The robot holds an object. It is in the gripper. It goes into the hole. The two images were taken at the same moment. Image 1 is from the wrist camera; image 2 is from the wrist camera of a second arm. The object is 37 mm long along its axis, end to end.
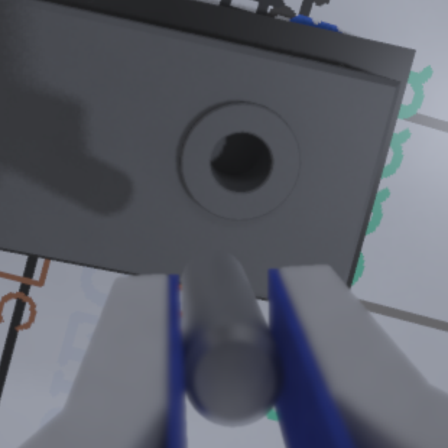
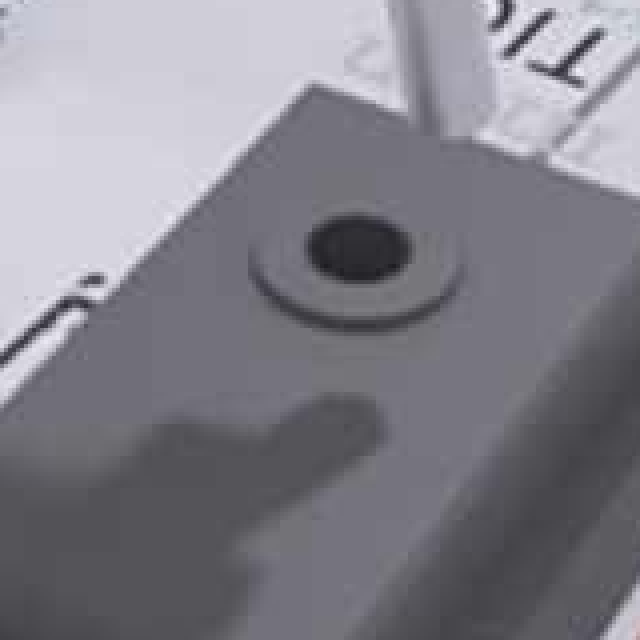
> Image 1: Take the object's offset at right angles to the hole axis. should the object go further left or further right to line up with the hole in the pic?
further right
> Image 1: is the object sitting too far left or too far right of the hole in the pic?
too far left
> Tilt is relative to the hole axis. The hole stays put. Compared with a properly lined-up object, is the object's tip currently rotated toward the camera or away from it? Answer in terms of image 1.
The tip is rotated 10° away from the camera.
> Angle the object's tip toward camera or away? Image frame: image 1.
toward
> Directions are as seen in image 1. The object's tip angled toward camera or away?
away
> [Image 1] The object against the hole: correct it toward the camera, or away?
toward the camera
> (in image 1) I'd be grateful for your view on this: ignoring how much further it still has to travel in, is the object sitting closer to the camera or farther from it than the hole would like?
farther
